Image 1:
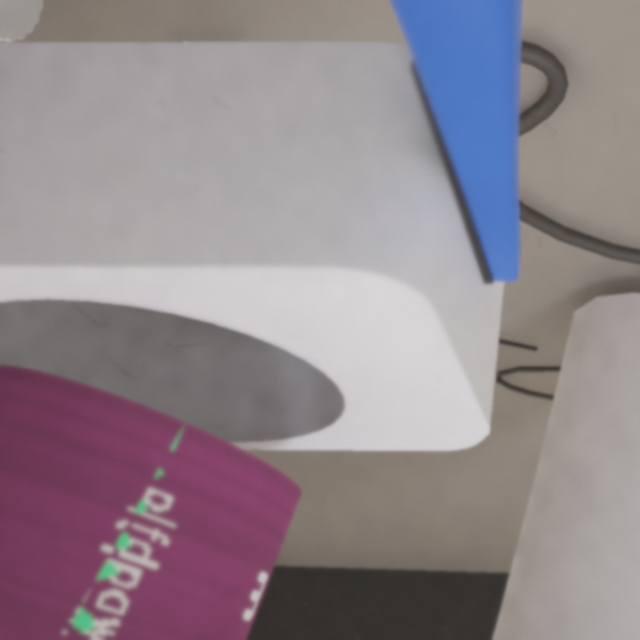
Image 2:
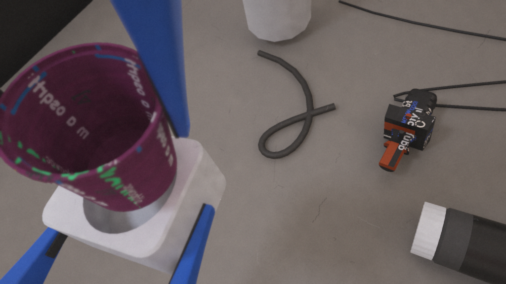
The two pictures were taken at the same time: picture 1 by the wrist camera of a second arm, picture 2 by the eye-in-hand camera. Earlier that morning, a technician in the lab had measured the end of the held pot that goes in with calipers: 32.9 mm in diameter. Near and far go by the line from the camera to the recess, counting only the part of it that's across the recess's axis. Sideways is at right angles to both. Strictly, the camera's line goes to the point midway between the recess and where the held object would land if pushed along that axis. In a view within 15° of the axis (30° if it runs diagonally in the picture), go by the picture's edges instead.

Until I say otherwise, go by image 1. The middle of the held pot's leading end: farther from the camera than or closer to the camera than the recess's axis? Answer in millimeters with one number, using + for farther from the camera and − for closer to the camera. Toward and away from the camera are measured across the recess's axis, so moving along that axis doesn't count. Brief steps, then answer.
Image 1: leading end at [155, 438], recess at [159, 383]
Image 2: leading end at [131, 167], recess at [129, 183]
Let g be the gap along the axis, d the offset away from image 1's camera, and s the offset to the right in image 1
s ≈ 1.1 mm
In image 1 it looks 5.8 mm out along the axis: 0.94 g + 0.33 d = 5.8
In image 2 it looks -4.7 mm across the axis (down is positive): -0.97 d - 0.23 s = -4.7
Solving: g = 4.6 mm, d = 4.6 mm
=> 4.6
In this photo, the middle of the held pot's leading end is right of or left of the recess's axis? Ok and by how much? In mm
Right, 1.1 mm
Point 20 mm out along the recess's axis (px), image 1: [98, 580]
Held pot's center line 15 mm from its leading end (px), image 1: [72, 577]
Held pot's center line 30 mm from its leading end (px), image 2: [96, 123]
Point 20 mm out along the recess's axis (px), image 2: [94, 155]
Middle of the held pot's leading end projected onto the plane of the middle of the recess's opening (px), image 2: [138, 173]
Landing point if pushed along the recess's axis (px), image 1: [166, 399]
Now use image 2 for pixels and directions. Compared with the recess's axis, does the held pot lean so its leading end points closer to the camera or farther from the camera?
Farther
